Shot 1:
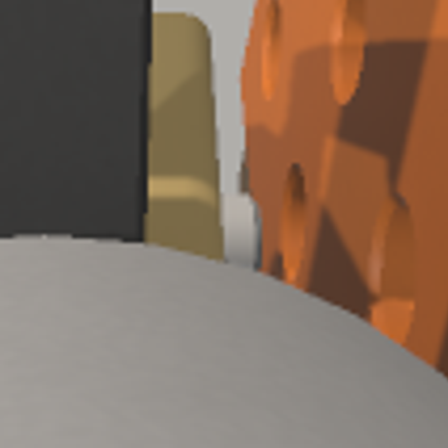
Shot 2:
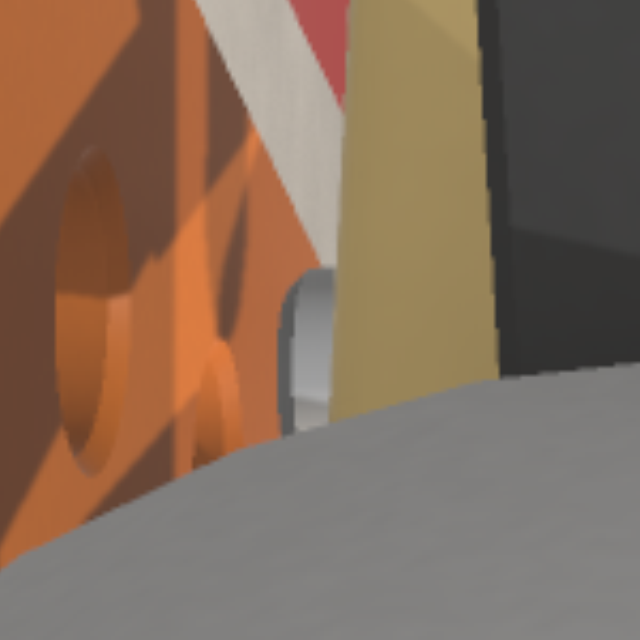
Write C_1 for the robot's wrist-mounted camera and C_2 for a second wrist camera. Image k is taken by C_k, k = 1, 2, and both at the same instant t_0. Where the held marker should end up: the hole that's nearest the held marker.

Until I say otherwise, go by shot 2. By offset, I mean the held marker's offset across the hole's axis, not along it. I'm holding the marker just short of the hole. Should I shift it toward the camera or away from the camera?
I should shift it toward the camera.
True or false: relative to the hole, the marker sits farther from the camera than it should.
True
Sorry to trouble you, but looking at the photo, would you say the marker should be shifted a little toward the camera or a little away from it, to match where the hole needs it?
toward
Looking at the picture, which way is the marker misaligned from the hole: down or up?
Up
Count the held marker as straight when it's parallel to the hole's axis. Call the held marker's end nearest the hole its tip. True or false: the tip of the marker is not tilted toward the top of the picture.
True
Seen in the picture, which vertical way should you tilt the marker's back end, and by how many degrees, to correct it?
Down, 2°
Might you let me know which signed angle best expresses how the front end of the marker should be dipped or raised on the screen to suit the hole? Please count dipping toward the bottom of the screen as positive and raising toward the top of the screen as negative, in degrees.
-2°
